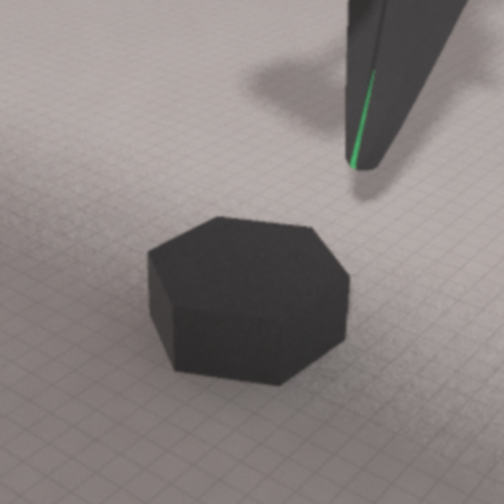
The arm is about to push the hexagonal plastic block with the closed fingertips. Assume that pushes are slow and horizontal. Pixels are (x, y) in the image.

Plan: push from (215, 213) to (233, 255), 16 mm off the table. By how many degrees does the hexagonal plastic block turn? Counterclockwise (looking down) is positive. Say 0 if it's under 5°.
0
